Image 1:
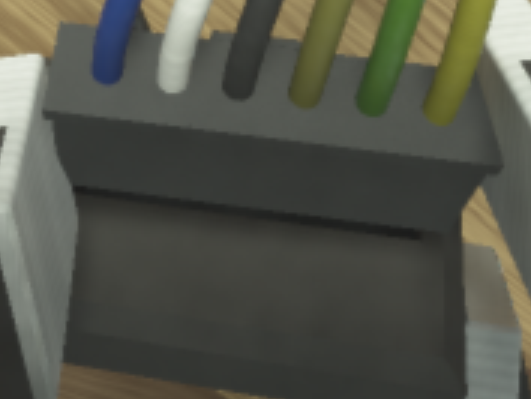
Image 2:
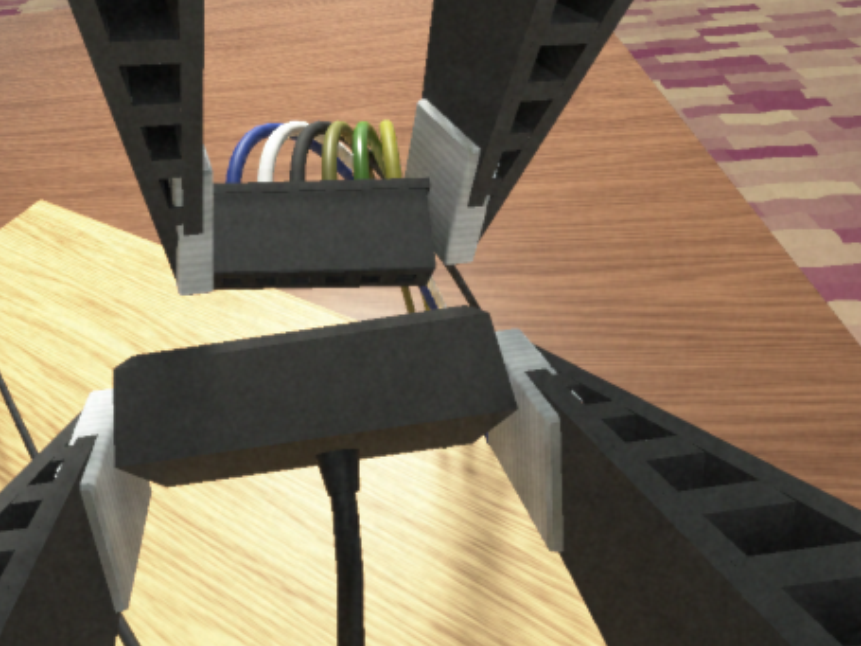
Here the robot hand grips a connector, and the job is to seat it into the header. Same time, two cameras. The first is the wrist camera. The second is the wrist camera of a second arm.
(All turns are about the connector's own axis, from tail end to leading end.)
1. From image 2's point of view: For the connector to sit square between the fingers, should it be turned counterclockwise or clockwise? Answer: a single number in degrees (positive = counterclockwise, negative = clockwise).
-11
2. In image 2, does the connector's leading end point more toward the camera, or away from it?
Toward
